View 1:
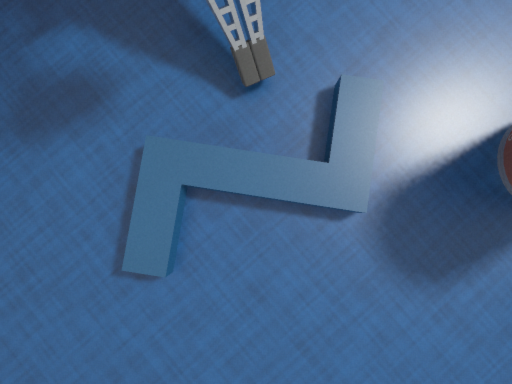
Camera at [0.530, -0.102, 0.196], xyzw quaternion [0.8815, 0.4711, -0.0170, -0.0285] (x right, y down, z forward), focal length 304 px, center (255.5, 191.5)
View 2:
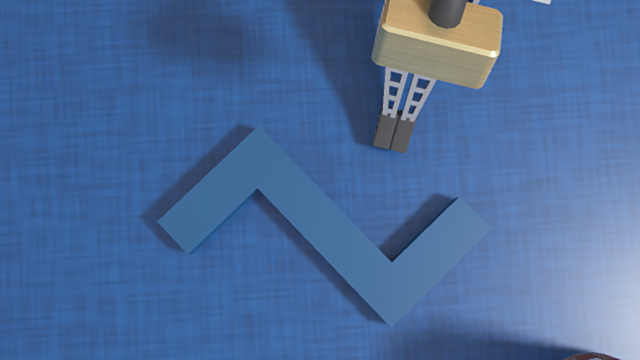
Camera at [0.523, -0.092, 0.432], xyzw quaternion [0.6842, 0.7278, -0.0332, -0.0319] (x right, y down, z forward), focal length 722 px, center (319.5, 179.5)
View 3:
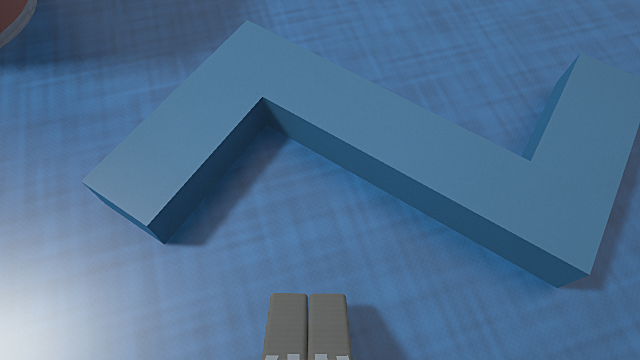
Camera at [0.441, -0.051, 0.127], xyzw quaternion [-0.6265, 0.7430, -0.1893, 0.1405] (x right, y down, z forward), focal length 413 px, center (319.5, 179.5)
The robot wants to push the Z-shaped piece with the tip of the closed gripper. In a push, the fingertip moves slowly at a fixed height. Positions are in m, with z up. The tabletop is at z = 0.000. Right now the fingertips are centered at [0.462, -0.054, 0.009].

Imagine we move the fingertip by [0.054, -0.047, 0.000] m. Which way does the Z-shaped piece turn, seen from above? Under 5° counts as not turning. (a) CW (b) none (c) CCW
c
